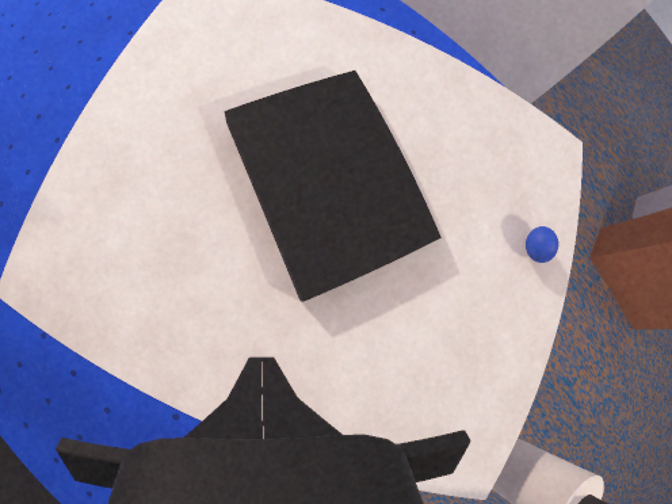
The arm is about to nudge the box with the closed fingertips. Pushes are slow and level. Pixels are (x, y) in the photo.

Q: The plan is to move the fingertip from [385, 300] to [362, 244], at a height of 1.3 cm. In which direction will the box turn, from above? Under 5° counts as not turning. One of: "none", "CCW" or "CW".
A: none

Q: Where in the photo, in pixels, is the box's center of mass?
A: [332, 176]

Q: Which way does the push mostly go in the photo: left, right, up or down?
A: up
